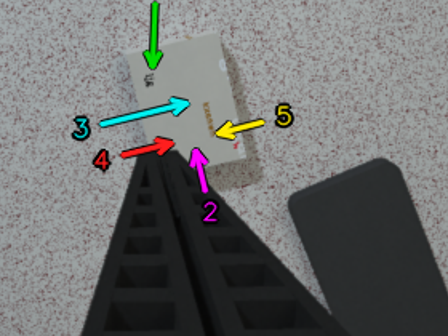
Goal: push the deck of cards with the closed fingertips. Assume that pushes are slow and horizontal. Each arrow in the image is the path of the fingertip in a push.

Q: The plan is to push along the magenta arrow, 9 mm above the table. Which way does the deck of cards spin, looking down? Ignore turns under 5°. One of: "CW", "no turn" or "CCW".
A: no turn
